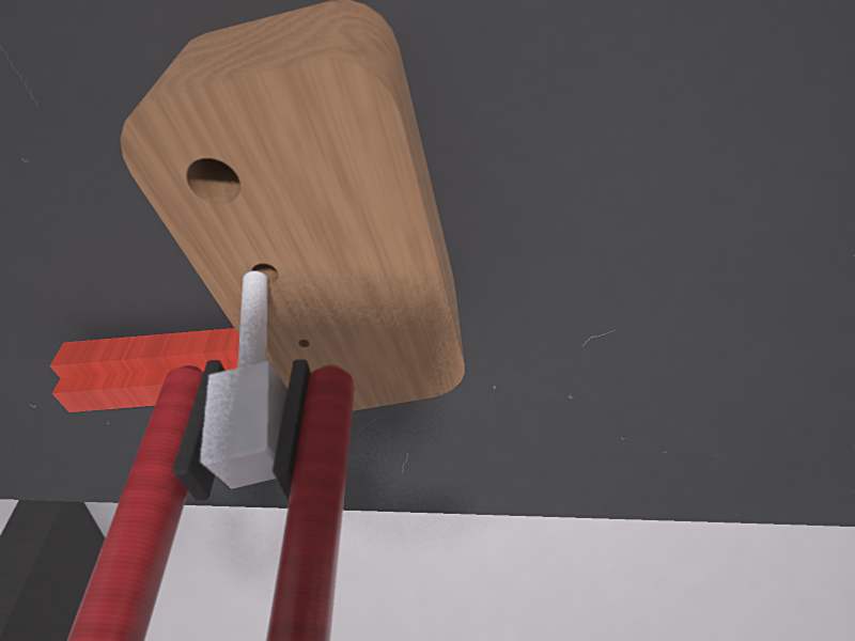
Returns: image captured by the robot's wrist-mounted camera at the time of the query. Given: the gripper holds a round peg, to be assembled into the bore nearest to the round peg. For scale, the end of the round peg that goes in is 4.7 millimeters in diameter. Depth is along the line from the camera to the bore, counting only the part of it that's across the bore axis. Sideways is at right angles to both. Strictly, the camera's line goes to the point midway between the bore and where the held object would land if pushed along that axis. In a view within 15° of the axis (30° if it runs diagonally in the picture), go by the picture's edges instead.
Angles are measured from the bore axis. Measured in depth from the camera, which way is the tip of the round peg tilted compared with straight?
Toward the camera

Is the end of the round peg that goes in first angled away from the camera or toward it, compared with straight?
toward

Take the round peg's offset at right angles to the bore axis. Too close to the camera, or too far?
Too far.

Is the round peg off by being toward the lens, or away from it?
Away from the lens, 1.8 mm.

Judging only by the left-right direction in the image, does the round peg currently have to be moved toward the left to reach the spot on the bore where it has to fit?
No

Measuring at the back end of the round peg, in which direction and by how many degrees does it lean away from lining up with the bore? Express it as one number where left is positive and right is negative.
-8.8°

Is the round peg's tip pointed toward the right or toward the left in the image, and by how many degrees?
Toward the left, 8.8°

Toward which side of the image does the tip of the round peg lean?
Left
